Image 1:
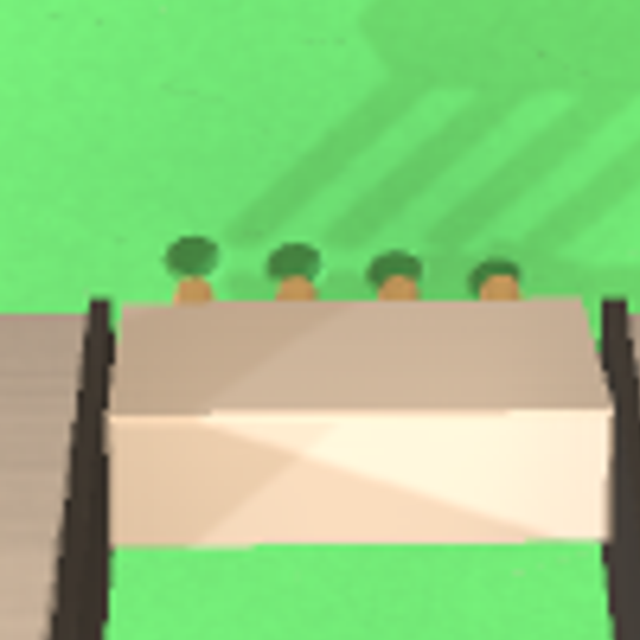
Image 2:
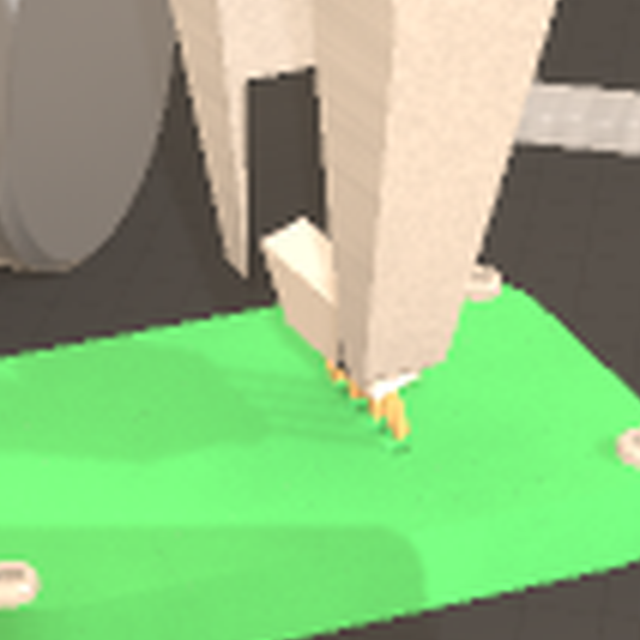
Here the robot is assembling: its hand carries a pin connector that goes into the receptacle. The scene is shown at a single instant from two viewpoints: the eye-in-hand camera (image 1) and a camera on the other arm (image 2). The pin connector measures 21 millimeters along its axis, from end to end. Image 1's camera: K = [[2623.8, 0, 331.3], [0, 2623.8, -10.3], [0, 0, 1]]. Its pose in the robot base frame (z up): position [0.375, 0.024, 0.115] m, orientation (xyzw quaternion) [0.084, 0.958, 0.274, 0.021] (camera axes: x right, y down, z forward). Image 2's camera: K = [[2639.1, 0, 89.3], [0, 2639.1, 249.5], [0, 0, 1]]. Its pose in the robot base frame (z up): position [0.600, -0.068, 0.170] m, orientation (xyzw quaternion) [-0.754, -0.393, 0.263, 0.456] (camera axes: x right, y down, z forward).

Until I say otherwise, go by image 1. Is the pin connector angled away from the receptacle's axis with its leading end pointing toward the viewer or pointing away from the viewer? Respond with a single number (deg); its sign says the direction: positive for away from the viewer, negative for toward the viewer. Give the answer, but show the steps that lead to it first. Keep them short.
If it were straight, the pin connector would be seen about 39° from end-on
It's seen about 22° from end-on
Its back end leans 39 - 22 = 17° toward the viewer, so its leading end points away from the viewer
So: +17

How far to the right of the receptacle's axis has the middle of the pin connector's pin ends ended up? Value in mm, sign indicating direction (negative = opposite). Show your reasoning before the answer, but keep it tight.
Leading end at (347,294), receptacle at (346,272)
Gap along the axis ≈ 1.9 mm
Pushed straight in, it lands at (347,271)
Its miss has a component of 0.3 px to the right
Scale that way ≈ 19.86 px/mm
Offset = 0.3 / 19.86 = 0.0 mm
So: 0.0

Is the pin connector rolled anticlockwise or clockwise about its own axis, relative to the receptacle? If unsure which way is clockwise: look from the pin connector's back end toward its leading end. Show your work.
Across its leading end, its midline runs from (176,296) to (518,293)
Matched to the receptacle, that would run from (177,281) to (517,308)
So it's rolled about 6° anticlockwise
So: anticlockwise
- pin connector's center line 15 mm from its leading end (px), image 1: (356,423)
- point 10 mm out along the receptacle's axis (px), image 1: (349,403)
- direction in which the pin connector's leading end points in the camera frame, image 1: [-0.02, -0.27, 0.96]
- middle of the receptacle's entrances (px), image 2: (369,417)
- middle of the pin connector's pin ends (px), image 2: (369,403)
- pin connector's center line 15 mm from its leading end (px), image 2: (337,303)
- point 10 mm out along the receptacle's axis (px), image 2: (370,343)
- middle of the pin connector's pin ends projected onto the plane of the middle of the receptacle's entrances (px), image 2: (369,417)

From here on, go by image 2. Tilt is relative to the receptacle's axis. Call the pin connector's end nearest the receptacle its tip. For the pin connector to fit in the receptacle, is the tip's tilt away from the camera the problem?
Yes
